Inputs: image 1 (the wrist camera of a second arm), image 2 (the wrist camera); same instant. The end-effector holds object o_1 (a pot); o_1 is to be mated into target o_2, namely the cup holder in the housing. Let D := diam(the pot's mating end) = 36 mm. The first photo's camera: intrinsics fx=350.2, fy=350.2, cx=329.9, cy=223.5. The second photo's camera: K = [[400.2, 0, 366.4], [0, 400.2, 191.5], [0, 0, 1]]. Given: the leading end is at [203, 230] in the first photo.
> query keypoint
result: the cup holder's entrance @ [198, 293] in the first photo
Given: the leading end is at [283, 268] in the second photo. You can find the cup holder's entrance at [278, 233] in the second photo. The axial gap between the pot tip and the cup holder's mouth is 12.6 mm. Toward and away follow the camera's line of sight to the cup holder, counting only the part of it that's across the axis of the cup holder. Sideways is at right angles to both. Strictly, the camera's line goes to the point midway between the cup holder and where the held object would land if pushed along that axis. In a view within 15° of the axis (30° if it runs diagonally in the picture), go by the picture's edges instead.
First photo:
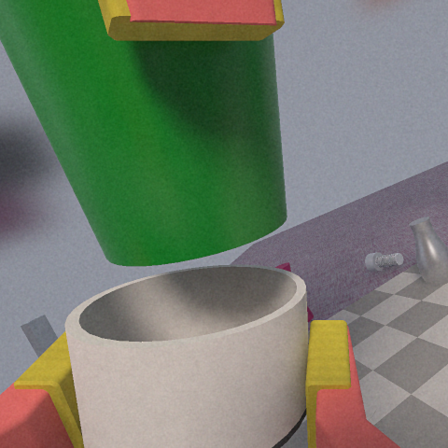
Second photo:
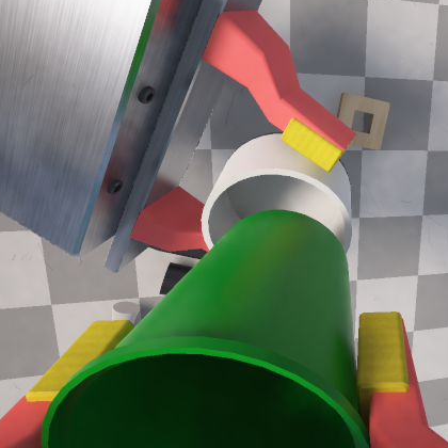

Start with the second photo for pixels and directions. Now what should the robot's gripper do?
Tilt the pot's rear end 6 degrees to the right and 8 degrees further from the camera, pivoting on its leading end. Shift the pot 0.0035 m to the left and 0.0018 m nearer to the camera. Then guide it straight in.
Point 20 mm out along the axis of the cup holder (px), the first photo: [189, 197]
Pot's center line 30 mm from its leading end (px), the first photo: [164, 79]
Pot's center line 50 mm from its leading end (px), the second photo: [221, 441]
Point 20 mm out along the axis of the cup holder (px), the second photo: [267, 280]
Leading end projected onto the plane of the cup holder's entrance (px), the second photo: [288, 239]
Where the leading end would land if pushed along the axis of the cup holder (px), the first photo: [208, 287]
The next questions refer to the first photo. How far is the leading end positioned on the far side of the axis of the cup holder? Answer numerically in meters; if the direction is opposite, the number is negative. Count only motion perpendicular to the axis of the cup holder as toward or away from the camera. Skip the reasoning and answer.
0.0034
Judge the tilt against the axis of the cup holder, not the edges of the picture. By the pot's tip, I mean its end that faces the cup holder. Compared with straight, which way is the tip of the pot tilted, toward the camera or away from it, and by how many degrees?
Away from the camera, 5°
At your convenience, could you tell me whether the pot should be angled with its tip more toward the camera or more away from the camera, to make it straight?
Toward
